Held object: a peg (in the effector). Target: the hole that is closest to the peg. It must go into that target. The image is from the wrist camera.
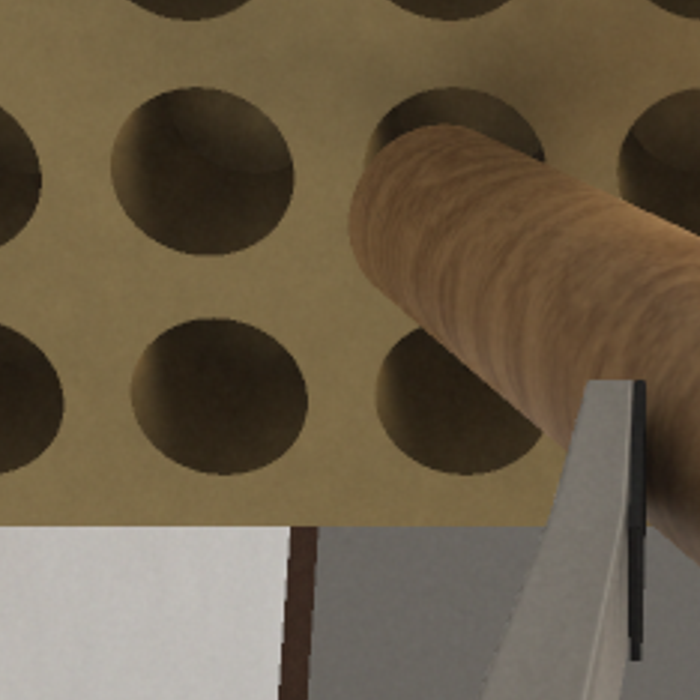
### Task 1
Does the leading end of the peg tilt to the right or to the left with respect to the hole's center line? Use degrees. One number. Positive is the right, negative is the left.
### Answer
-21
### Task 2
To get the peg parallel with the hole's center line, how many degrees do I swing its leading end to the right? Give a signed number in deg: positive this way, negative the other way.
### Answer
21
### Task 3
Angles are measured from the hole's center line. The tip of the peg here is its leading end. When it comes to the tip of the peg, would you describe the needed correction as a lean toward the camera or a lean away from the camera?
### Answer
Toward
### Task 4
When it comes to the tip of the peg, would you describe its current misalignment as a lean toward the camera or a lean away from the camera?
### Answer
Away
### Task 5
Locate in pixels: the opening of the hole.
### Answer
(455, 172)
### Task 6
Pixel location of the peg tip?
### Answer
(433, 212)
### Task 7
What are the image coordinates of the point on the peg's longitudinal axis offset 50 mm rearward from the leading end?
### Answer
(561, 295)
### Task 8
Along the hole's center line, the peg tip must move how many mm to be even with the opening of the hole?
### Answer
13.4 mm
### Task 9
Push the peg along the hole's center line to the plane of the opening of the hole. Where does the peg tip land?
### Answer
(445, 172)
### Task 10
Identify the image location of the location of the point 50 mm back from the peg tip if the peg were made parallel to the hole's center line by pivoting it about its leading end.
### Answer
(372, 406)
